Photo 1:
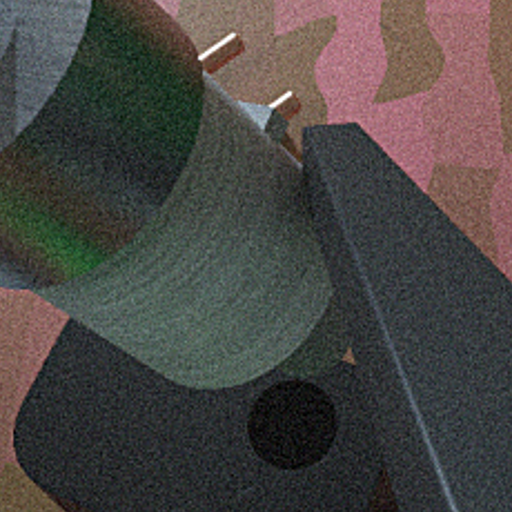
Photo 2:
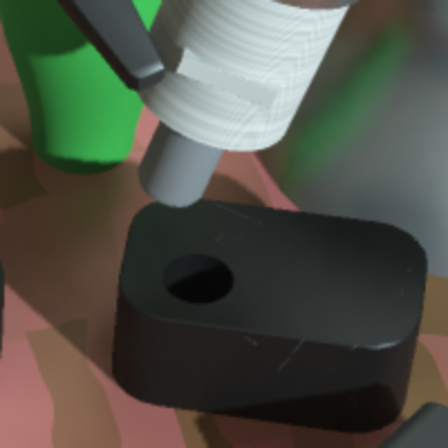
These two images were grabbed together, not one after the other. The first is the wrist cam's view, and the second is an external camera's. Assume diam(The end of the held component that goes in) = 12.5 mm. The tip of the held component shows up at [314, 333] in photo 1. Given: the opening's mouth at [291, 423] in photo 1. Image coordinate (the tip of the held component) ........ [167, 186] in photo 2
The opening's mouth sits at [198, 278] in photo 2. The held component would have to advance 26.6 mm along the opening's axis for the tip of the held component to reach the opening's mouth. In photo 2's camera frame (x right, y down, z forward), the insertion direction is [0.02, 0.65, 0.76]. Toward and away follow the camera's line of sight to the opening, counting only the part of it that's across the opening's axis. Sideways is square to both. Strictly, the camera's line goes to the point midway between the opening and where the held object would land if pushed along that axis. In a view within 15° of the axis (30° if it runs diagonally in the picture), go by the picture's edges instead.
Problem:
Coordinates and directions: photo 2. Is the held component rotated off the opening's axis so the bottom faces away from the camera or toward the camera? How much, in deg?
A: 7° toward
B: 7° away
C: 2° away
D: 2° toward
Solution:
A
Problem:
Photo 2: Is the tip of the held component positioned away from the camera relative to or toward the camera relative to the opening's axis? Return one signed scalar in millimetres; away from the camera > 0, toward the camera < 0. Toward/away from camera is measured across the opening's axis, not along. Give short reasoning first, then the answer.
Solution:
Photo 2: bottom at [167, 186], opening at [198, 278]
Photo 1: bottom at [314, 333], opening at [291, 423]
Let g be the gap along the axis, d the offset away from photo 2's camera, and s the offset to the right in photo 2
s ≈ -7.2 mm
In photo 2 it looks 15.9 mm out along the axis: 0.71 g + 0.7 d + 0.01 s = 15.9
In photo 1 it looks 8.2 mm out along the axis: 0.39 g - 0.62 d + 0.68 s = 8.2
Solving: g = 26.7 mm, d = -4.3 mm
=> -4.3
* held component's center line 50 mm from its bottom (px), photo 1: [84, 151]
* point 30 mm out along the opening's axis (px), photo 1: [245, 338]
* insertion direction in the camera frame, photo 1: [0.26, 0.61, 0.75]
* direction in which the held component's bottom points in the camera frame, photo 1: [0.54, 0.53, 0.65]
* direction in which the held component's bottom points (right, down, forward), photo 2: [-0.27, 0.67, 0.69]
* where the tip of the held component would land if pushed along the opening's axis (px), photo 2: [157, 291]
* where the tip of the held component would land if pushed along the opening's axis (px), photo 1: [348, 410]
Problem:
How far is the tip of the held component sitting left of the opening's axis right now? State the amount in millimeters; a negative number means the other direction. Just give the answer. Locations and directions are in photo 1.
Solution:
-8.1
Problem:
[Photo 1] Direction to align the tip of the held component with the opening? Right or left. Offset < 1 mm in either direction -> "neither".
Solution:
left
